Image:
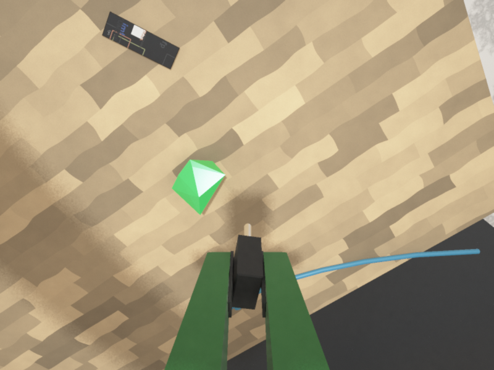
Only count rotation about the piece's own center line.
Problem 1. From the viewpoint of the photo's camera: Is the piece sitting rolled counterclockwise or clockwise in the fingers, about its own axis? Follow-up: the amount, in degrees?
Clockwise, 9°
